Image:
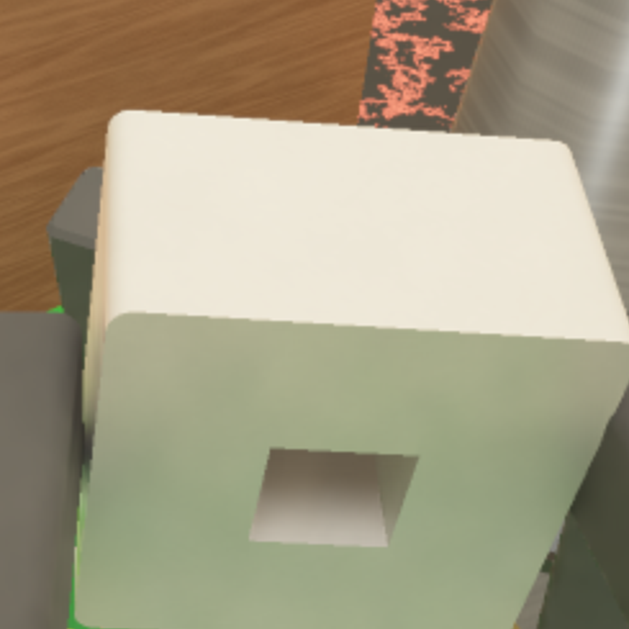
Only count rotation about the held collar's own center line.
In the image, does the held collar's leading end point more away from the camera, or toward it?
Away

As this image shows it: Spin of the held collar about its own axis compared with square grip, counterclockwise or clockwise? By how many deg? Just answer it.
Clockwise, 6°

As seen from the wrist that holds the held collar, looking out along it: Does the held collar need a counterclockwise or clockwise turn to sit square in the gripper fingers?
Counterclockwise
